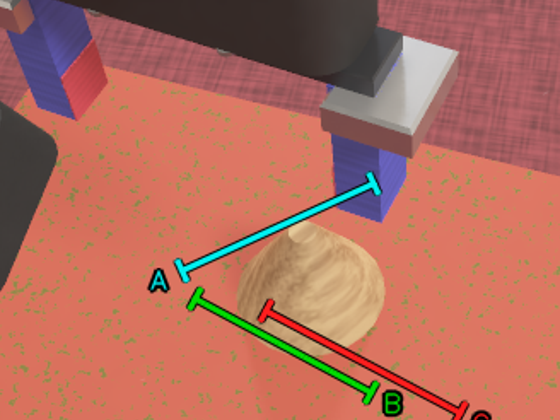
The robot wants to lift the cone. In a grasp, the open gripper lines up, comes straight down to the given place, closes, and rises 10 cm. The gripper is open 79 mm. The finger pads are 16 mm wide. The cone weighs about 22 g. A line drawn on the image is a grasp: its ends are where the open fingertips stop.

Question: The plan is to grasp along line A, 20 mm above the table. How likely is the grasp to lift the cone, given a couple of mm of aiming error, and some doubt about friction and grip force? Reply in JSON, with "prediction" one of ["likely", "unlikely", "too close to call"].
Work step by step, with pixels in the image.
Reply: Open fingertips: (182, 270) and (373, 183)
Way in: clear.
The fingers overlap it by 8 mm from their tips.
They meet a corner or a slope.
That's too steep for friction to hold.
Answer: {"prediction": "unlikely"}
